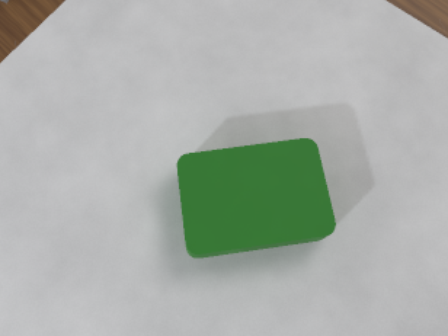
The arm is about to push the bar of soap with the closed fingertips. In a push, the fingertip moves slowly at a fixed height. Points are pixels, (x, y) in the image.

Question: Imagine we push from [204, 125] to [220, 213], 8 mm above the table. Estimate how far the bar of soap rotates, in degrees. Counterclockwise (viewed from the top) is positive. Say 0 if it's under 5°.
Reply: 36
